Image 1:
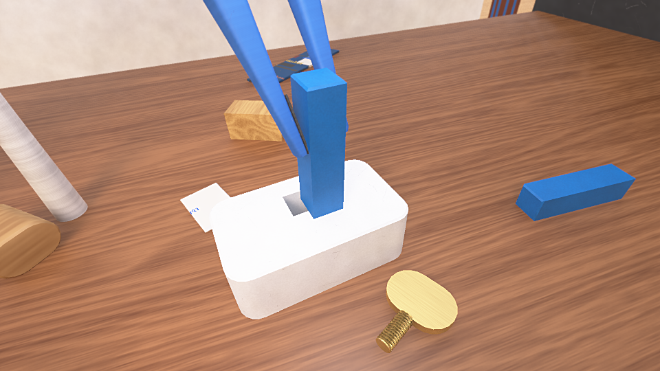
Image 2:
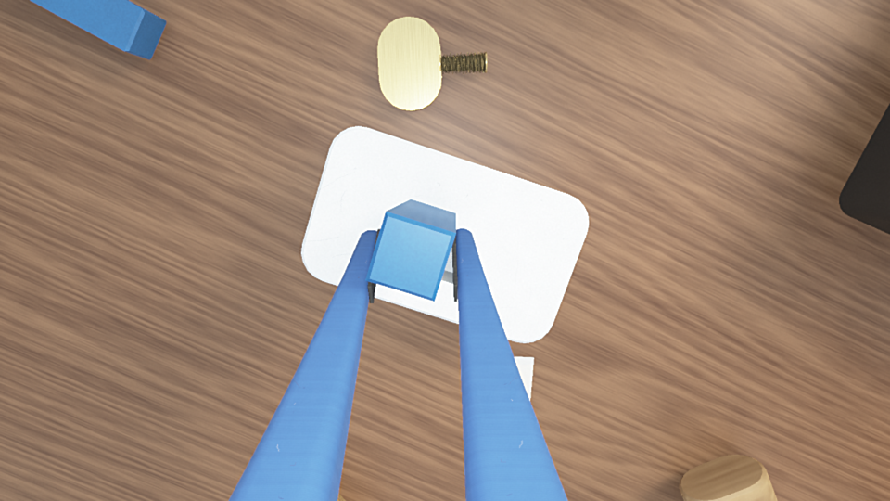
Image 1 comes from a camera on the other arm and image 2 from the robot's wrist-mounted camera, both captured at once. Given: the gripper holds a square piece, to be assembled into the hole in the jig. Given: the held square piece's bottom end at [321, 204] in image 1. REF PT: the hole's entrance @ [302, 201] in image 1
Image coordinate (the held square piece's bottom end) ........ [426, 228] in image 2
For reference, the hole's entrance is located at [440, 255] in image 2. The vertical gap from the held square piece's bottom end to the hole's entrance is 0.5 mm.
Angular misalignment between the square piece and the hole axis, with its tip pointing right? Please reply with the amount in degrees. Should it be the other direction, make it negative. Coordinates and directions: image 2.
1
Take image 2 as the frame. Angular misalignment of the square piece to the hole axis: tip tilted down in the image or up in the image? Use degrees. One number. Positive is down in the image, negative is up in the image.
2
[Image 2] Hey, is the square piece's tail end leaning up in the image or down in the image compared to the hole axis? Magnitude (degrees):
up, 2 degrees
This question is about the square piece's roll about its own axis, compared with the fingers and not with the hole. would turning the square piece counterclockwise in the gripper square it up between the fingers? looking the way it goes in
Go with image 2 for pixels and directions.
yes
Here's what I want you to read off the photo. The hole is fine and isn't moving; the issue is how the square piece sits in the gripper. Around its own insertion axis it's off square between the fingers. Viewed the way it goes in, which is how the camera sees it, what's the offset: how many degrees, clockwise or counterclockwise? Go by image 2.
18 degrees clockwise
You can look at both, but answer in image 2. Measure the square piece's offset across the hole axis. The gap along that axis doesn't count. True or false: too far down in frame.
False
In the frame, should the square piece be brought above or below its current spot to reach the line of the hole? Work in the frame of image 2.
Below
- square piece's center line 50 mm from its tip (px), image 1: [319, 114]
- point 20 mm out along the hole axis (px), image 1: [298, 170]
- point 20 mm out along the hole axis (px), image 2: [439, 267]
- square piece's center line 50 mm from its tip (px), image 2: [415, 248]
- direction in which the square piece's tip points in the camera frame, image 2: [0.02, -0.14, 0.99]
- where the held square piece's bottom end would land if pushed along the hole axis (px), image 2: [426, 228]
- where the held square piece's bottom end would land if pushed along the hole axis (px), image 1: [321, 205]
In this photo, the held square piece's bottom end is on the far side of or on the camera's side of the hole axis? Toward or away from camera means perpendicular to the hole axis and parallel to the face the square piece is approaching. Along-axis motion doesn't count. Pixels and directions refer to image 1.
camera's side
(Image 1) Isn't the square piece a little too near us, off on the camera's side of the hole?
Yes
